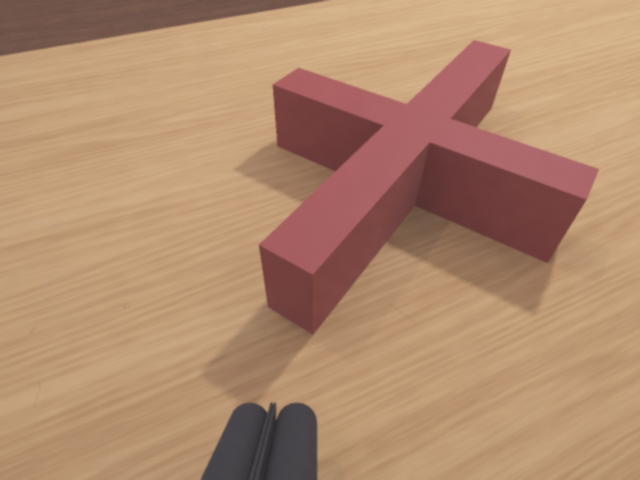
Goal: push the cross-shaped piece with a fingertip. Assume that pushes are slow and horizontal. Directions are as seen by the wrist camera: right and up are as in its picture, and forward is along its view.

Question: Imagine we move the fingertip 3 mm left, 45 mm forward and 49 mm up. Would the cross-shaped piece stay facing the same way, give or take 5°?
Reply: No.

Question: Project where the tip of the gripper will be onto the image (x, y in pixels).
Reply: [279, 237]

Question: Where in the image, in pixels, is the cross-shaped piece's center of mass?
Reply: [410, 155]
